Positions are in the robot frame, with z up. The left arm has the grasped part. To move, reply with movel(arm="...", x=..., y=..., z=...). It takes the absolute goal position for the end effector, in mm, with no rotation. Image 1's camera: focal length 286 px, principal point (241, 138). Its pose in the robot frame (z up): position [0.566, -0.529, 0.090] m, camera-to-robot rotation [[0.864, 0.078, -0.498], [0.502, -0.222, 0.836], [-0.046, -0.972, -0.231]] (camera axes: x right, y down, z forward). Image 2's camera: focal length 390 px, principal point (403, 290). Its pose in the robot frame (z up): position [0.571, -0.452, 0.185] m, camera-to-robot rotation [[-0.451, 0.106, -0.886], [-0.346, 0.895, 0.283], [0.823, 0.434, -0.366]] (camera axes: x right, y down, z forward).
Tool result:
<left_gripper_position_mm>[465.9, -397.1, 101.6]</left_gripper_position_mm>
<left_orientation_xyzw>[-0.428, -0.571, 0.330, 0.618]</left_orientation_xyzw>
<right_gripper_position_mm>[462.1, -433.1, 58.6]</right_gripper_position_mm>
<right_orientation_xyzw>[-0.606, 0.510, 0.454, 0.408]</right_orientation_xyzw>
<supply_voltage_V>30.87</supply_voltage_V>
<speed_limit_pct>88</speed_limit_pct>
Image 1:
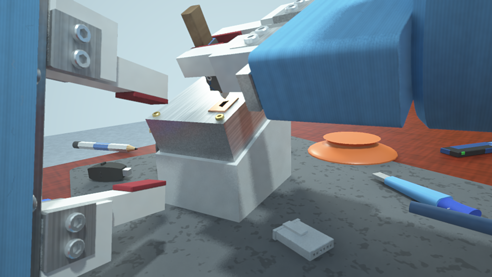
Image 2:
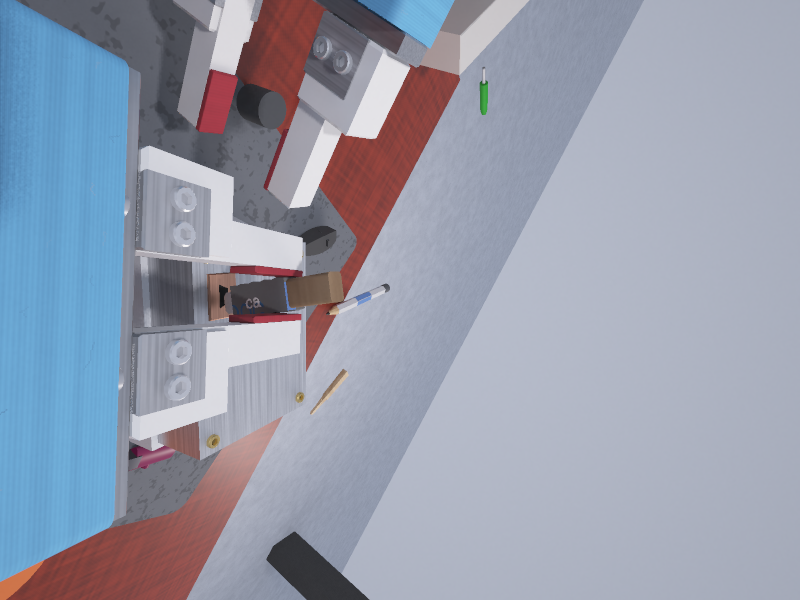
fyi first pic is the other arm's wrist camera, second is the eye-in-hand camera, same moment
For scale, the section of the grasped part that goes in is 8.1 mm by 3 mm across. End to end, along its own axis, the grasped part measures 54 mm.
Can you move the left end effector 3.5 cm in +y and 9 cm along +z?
movel(arm="left", x=465.9, y=-362.1, z=191.6)
